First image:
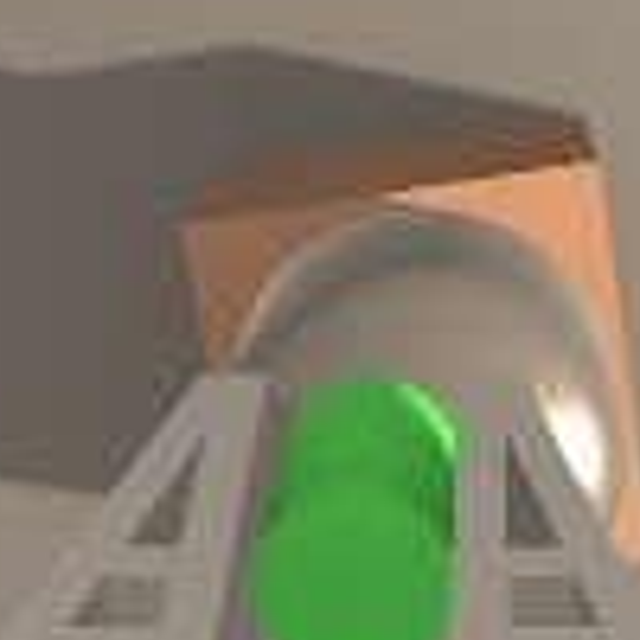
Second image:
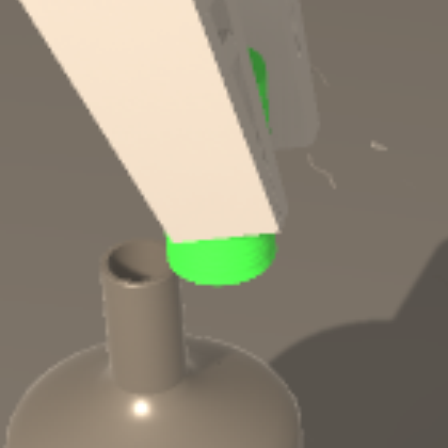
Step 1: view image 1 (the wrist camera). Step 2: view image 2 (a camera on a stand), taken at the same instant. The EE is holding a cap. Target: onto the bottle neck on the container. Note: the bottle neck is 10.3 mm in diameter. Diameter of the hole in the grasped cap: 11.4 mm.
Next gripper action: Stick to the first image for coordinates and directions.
Move the cap 4 mm right and 10 mm away from the camera. Then slide it straight on.
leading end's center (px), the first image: (371, 459)
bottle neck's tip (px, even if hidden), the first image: (409, 577)
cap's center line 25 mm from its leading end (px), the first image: (357, 565)
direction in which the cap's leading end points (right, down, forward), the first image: [-0.01, -0.26, 0.97]
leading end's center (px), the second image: (221, 253)
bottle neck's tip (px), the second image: (139, 261)
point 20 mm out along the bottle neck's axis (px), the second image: (129, 137)
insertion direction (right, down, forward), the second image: [-0.04, 0.81, 0.58]
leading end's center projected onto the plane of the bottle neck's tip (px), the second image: (222, 254)
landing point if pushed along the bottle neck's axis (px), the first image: (371, 458)
